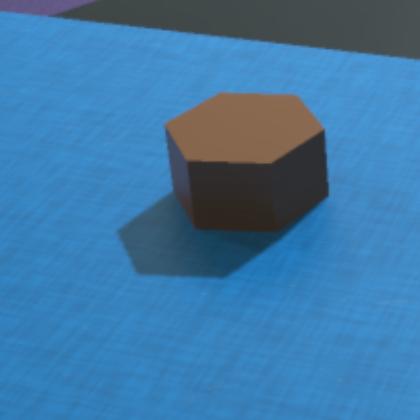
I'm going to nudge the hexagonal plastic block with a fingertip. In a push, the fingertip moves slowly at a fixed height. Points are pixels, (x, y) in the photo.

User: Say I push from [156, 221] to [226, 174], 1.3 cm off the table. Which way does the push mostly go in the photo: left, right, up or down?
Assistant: right

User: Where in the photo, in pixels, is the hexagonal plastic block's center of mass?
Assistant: [247, 160]

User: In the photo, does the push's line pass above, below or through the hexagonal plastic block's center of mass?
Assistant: Through it

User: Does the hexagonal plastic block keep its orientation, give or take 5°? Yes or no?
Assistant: Yes
